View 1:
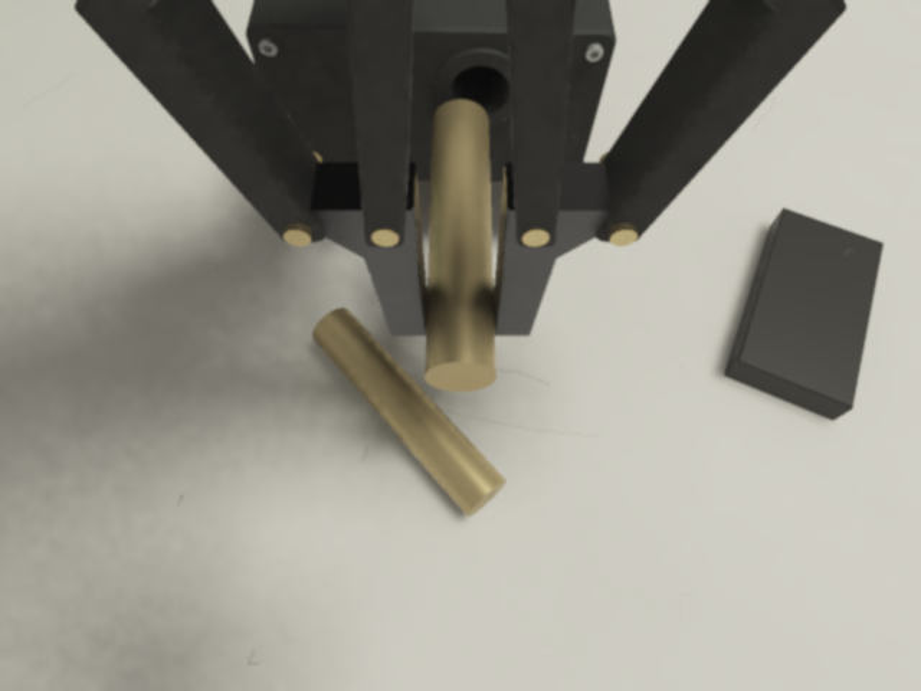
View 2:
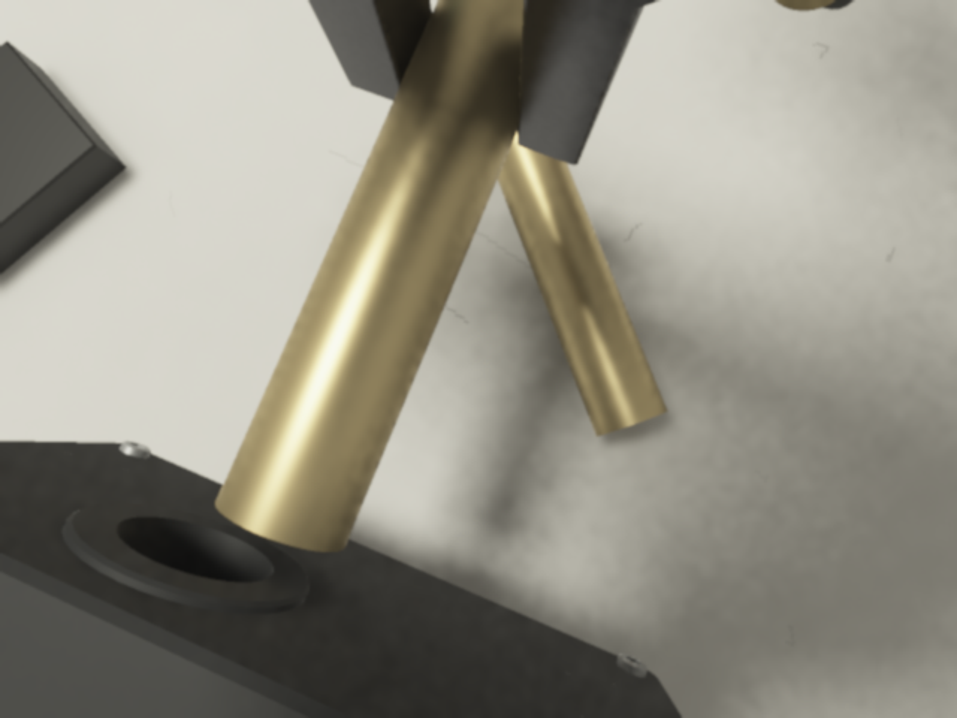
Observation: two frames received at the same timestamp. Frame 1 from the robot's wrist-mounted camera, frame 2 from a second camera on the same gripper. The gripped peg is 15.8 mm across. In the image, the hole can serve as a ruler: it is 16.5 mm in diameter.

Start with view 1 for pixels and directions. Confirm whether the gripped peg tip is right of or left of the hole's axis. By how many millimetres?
Left, 5.5 mm

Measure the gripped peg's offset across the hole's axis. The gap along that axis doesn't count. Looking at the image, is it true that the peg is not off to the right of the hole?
Yes

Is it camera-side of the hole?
No.

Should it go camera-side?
Yes.

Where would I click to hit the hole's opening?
[479, 92]

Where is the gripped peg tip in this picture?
[460, 122]

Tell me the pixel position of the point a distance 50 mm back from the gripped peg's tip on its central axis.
[460, 269]

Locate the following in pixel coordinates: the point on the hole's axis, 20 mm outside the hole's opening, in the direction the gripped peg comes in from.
[481, 145]

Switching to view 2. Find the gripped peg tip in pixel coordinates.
[282, 523]

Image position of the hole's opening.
[198, 547]

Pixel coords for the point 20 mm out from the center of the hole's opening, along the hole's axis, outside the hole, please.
[275, 374]

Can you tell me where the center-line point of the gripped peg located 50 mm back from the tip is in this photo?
[442, 148]

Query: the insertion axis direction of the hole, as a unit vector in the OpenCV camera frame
[-0.37, 0.92, -0.11]

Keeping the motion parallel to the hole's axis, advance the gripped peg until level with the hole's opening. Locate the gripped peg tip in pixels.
[268, 555]

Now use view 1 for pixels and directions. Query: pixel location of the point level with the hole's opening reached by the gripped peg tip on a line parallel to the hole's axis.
[460, 112]

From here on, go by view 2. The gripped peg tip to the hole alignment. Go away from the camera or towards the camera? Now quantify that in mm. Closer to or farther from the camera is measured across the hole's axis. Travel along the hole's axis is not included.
Towards, 5.0 mm

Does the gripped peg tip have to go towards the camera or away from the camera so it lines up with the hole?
Towards
